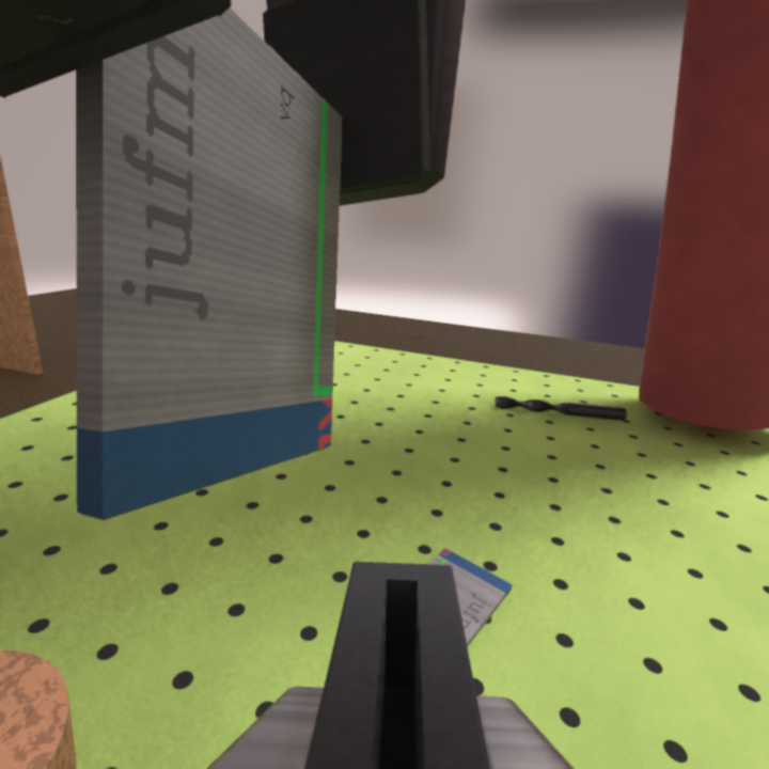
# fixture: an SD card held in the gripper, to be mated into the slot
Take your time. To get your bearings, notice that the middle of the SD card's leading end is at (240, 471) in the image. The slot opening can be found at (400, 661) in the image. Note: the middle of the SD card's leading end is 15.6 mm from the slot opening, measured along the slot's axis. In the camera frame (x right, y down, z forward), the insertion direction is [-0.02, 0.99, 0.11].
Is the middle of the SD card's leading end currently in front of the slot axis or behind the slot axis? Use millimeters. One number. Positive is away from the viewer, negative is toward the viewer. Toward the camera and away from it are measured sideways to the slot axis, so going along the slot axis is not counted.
1.6
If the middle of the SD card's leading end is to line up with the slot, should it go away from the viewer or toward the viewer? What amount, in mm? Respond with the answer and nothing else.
1.6 mm toward
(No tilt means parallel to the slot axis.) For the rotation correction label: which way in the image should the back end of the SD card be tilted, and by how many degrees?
Left, 2°
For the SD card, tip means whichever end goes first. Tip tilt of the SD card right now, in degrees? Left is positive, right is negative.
+2°
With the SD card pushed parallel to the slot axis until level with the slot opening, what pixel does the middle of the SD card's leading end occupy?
(244, 659)
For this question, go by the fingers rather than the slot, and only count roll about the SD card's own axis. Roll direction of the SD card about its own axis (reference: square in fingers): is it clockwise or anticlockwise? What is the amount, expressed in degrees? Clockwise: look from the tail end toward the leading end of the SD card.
0 deg
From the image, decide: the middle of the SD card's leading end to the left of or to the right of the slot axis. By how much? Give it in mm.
12.6 mm left
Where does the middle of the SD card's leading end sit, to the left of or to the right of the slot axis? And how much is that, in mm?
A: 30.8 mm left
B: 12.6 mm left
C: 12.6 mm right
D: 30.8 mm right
B
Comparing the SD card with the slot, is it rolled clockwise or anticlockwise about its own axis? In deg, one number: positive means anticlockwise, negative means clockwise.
-21
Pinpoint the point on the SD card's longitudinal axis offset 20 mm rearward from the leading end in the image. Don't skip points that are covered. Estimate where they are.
(246, 207)
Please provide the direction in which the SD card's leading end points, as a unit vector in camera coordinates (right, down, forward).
[-0.04, 1.00, 0.07]
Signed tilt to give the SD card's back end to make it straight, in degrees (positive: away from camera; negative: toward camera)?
-2°
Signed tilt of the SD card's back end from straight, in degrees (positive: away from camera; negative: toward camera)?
+2°
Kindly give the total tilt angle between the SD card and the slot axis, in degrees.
3
